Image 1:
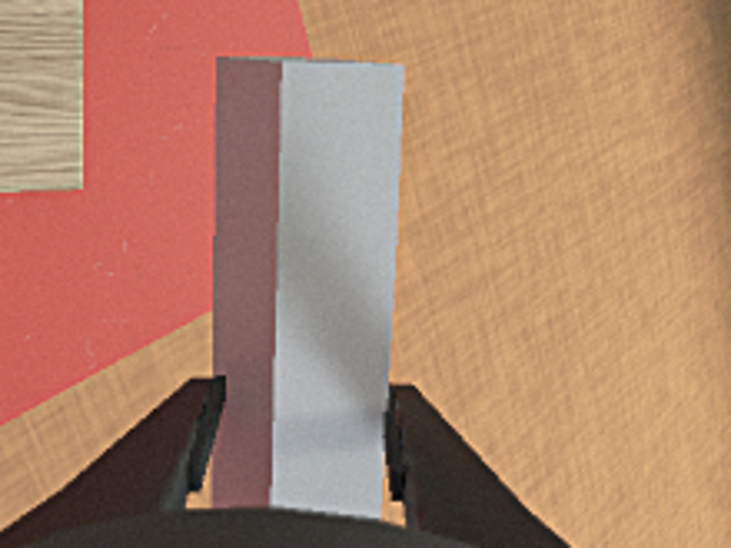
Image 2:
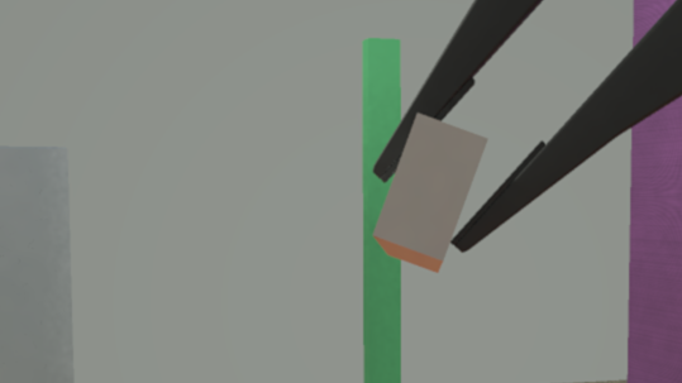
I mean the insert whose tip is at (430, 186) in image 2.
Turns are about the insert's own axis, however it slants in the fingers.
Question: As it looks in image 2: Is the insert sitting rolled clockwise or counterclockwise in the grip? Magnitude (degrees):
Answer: counterclockwise, 22°
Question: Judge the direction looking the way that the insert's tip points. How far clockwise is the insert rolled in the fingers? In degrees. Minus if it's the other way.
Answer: 22
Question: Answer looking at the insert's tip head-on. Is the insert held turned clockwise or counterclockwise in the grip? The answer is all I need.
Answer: counterclockwise
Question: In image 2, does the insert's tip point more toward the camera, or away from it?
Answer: toward
